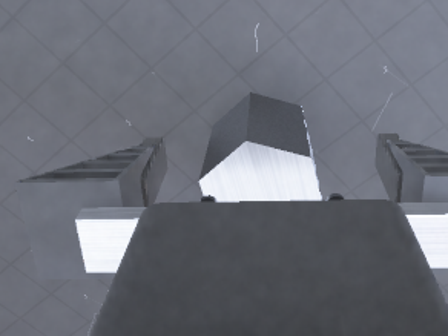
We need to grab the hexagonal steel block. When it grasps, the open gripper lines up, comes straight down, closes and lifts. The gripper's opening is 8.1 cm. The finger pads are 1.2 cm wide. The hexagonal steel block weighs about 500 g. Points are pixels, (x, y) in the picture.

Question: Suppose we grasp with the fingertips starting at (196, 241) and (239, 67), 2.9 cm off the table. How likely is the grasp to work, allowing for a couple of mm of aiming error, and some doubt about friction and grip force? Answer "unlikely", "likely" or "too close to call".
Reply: likely
